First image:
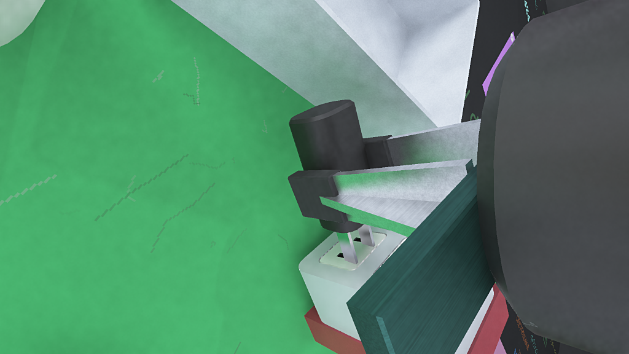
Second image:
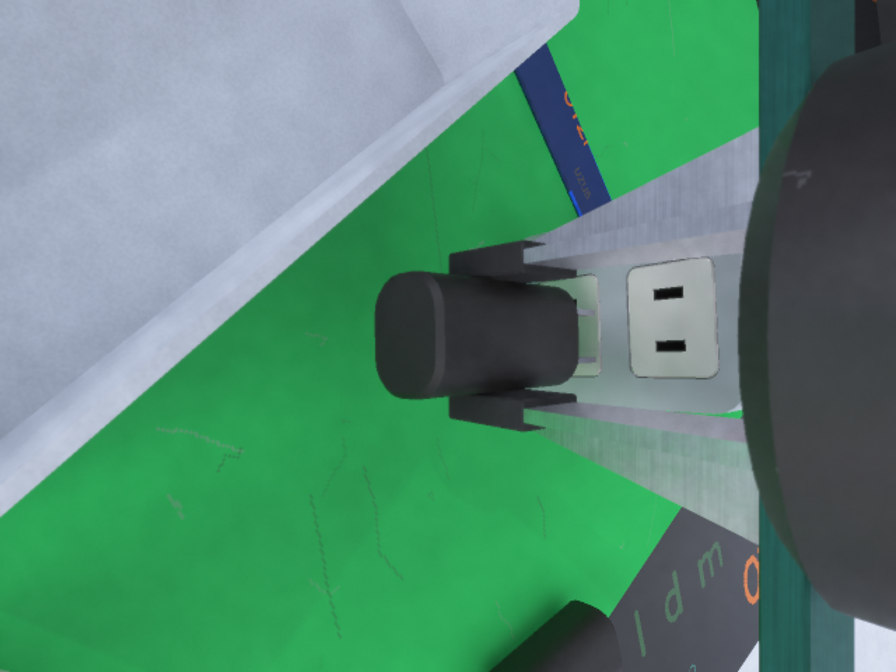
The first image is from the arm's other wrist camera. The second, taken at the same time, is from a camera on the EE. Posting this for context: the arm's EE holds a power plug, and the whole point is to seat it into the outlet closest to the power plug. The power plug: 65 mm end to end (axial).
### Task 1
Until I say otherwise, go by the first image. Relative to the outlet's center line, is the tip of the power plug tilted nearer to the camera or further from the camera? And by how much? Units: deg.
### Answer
further, 4 degrees

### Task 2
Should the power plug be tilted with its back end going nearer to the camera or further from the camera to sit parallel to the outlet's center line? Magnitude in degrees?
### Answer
further, 4 degrees

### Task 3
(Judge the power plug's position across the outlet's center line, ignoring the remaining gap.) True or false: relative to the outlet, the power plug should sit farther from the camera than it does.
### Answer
True

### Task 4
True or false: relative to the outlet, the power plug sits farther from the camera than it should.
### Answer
False

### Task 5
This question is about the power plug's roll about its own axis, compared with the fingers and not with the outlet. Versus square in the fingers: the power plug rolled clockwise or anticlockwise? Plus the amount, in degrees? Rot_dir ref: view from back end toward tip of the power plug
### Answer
anticlockwise, 2 degrees

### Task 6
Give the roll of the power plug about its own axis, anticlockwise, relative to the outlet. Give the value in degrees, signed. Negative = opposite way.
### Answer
-1

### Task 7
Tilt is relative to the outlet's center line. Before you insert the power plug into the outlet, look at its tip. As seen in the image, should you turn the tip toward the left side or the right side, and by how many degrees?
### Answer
The right side, 4 degrees

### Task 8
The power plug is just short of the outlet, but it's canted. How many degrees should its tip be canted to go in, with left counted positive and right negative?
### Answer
-4°

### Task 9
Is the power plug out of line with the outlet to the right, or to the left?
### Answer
right
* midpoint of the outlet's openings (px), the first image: [352, 247]
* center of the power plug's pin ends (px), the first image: [360, 253]
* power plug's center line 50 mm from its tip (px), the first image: [331, 147]
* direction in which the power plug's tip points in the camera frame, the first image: [0.28, 0.90, 0.35]
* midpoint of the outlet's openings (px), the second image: [566, 327]
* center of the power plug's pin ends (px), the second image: [586, 336]
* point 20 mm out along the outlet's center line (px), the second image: [517, 326]
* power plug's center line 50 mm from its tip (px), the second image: [458, 335]
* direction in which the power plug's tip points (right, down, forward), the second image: [0.71, 0.00, 0.70]
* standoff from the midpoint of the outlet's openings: 0.4 mm
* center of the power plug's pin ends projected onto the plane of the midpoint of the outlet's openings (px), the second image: [586, 336]
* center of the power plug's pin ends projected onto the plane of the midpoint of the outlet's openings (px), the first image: [360, 254]
